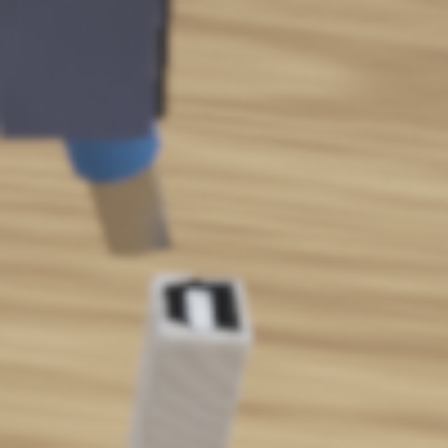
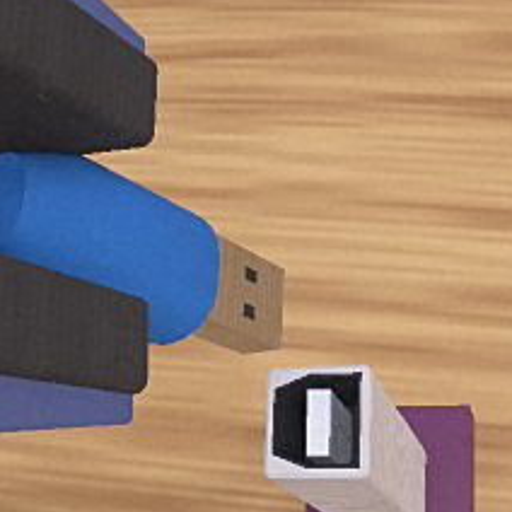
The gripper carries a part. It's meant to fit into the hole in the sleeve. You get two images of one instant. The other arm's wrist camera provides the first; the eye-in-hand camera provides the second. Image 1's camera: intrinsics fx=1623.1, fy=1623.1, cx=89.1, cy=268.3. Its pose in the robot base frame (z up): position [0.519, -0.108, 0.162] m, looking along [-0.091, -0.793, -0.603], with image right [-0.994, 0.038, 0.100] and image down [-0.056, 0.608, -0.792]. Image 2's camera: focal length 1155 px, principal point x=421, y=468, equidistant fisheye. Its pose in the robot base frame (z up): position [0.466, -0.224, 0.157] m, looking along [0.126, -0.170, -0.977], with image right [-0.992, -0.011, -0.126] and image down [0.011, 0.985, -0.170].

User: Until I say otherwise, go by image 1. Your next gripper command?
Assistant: Tilt the part's rear end 19.3 degrees to the right and 4.1 degrees away from the viewer, pivoting on its tip. Shift the part 8.1 mm to the right and 9.1 mm toward the viewer. Then push it straight in.
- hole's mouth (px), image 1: x=201, y=304
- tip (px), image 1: x=139, y=236
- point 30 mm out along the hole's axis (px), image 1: x=243, y=70
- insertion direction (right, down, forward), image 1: [-0.10, 0.79, 0.60]
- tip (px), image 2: x=253, y=314
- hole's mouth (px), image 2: x=316, y=420
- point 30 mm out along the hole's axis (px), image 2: x=225, y=331
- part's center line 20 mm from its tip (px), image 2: x=117, y=254
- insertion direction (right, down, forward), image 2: [0.13, 0.17, 0.98]
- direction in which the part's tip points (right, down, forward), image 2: [0.45, 0.15, 0.88]
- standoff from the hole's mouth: 1.3 mm
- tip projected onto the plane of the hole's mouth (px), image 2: x=256, y=318
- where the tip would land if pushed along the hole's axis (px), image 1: x=138, y=245
